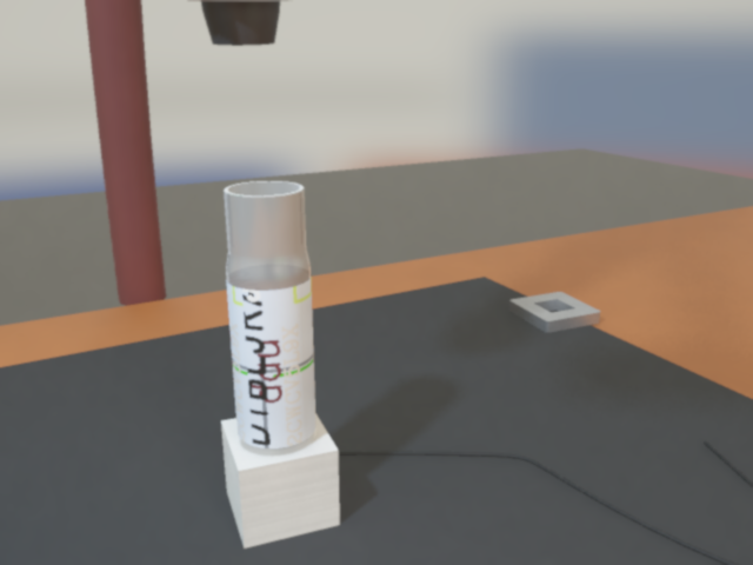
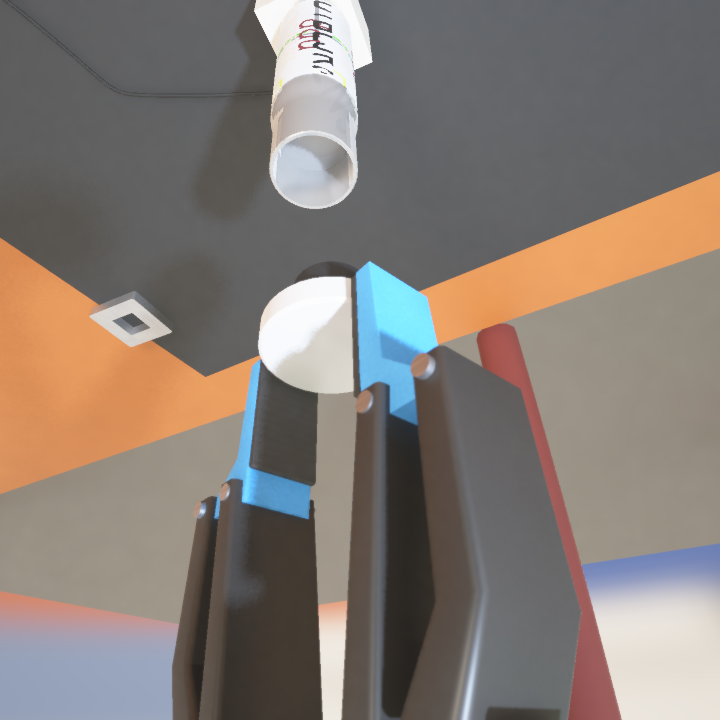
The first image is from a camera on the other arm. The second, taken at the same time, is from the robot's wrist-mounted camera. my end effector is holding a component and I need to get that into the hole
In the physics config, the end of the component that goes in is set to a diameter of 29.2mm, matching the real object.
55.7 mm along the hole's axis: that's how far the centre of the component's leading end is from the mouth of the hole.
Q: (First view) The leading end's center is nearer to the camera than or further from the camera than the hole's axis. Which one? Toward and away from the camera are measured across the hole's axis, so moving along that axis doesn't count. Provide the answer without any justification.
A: further
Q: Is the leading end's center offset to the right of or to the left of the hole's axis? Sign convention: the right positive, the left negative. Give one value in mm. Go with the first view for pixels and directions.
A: -5
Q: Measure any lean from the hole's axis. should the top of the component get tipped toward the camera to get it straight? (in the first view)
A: no
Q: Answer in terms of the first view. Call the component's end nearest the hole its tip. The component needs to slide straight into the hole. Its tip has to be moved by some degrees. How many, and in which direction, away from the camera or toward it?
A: 3 degrees, toward the camera.
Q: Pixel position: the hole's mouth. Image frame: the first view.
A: (264, 188)
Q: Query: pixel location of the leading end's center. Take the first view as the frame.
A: (243, 43)
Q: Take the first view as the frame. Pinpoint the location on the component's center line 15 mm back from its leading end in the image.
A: (240, 1)
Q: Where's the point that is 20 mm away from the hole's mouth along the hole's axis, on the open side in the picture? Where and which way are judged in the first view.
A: (261, 138)
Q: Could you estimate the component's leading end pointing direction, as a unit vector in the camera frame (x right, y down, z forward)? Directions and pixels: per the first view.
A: [0.00, 0.93, 0.38]
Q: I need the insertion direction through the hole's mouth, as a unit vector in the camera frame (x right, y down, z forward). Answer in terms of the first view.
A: [0.00, 0.95, 0.32]
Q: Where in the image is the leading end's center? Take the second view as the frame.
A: (331, 291)
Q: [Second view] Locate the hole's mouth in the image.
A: (313, 173)
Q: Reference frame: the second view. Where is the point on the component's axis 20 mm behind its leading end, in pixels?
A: (332, 340)
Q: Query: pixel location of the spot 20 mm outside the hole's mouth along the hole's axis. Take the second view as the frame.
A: (313, 207)
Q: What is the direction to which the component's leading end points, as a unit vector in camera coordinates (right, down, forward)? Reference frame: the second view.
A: [-0.03, -0.77, 0.64]
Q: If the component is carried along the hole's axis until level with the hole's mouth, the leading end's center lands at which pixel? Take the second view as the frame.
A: (329, 182)
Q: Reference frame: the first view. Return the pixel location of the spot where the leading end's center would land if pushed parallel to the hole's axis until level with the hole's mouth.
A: (252, 186)
